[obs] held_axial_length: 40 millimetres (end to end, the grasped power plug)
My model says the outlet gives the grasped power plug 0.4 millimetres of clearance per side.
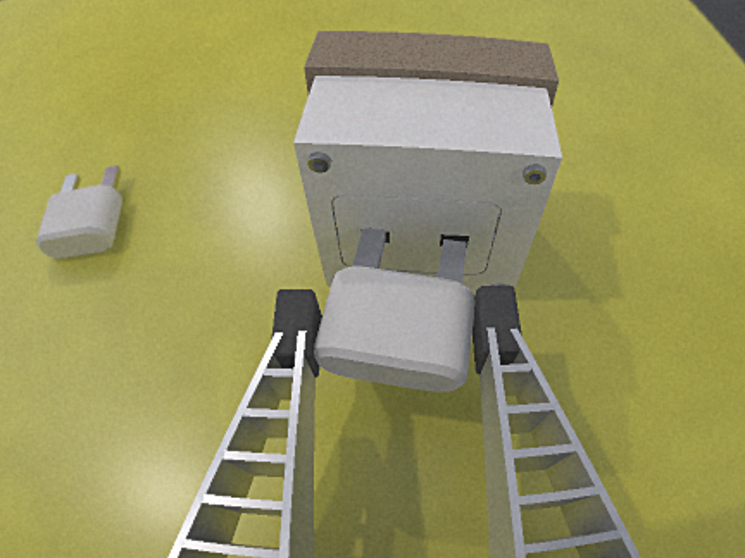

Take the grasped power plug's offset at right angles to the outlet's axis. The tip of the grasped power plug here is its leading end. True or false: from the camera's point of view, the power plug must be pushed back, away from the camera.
True
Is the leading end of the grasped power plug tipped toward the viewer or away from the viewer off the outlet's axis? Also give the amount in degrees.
0°
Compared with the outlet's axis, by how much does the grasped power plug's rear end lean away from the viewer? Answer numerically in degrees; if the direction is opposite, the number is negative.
0
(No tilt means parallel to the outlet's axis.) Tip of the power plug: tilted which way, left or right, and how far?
6° to the right
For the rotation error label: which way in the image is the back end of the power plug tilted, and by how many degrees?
Left, 6°
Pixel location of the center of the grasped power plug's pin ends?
(414, 237)
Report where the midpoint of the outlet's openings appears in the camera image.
(414, 238)
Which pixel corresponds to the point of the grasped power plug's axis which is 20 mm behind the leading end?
(401, 301)
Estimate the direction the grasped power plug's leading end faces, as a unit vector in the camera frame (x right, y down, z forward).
[0.16, -0.79, 0.59]
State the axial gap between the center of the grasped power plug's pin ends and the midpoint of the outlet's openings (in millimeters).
2 mm
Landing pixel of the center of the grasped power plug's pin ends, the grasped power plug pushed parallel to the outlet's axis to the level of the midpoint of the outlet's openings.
(414, 233)
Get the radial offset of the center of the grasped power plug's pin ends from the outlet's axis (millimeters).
3 mm
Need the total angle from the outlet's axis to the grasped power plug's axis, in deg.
6°
